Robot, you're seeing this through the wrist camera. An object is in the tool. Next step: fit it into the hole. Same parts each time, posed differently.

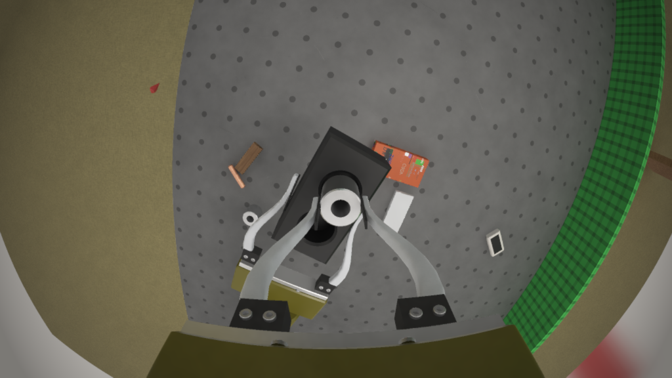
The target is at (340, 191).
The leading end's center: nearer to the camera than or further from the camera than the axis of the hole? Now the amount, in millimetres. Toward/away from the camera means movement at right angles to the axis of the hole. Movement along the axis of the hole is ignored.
0.0 mm
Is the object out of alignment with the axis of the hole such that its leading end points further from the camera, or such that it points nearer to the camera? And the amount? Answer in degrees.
0°
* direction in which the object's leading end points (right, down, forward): [0.01, -0.36, 0.93]

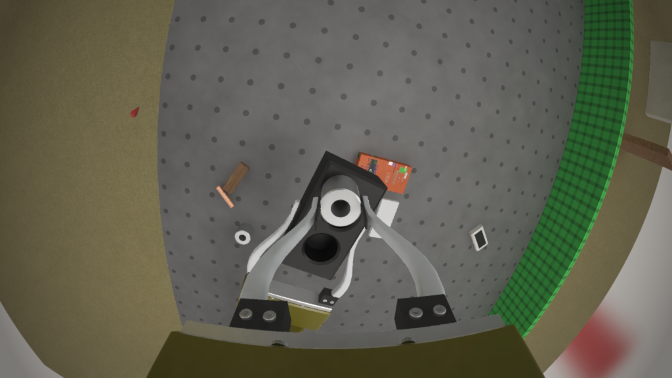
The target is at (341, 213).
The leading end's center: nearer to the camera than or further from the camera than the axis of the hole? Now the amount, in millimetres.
nearer, 20.0 mm
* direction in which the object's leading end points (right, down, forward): [0.01, -0.36, 0.93]

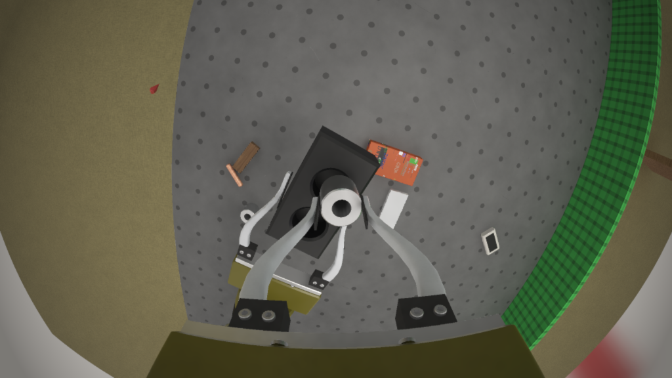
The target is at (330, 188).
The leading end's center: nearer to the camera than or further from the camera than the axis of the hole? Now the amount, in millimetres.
nearer, 0.7 mm
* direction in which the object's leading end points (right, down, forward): [-0.06, -0.36, 0.93]

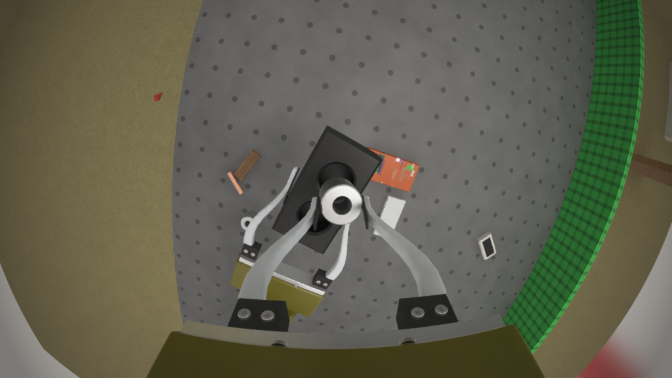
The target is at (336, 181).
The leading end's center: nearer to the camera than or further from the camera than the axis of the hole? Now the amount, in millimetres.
further, 4.0 mm
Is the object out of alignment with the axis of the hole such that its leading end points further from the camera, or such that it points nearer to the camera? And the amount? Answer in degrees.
further, 4°
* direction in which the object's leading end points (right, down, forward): [-0.11, -0.22, 0.97]

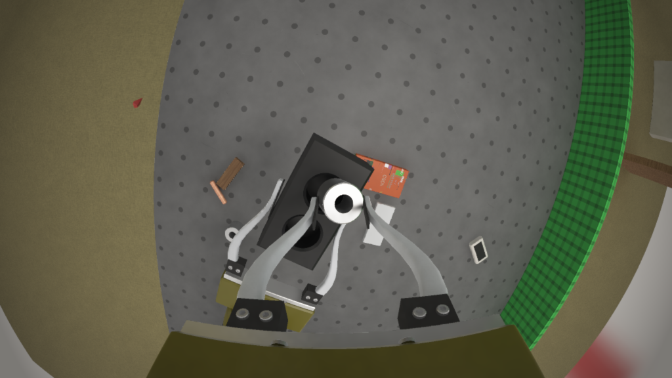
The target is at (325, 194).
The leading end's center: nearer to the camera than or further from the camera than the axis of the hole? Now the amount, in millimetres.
further, 1.7 mm
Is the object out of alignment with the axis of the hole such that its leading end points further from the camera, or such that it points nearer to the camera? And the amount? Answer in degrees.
further, 6°
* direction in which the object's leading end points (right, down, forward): [-0.21, -0.14, 0.97]

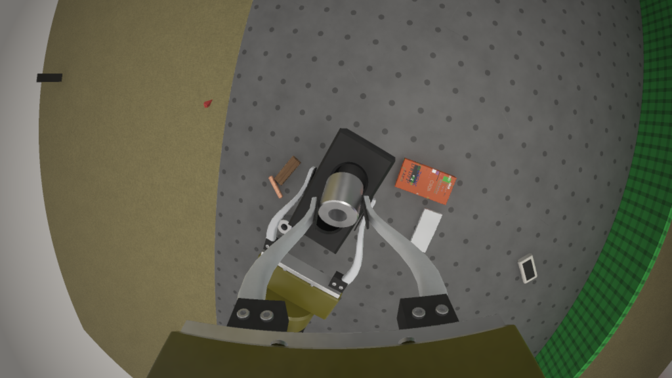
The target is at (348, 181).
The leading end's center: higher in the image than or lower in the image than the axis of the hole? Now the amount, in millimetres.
higher, 2.0 mm
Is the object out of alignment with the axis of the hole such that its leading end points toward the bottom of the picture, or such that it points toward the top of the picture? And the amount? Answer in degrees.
up, 32°
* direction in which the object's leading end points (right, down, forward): [0.19, -0.70, 0.69]

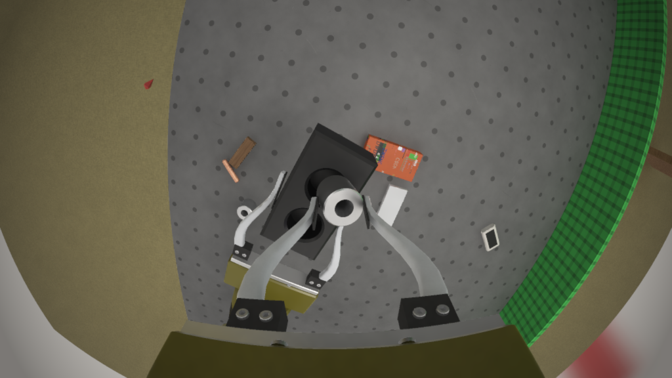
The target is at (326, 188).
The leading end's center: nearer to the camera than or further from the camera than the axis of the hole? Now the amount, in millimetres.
further, 1.1 mm
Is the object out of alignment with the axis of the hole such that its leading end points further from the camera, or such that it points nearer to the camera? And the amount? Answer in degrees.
further, 3°
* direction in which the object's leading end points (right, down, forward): [-0.23, -0.36, 0.91]

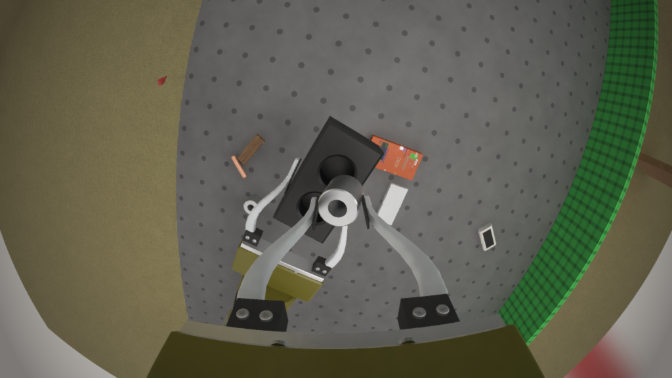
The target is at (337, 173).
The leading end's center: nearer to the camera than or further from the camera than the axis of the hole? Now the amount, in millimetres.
further, 5.8 mm
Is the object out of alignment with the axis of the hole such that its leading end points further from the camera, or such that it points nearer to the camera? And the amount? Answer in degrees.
nearer, 1°
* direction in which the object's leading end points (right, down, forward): [0.22, -0.37, 0.90]
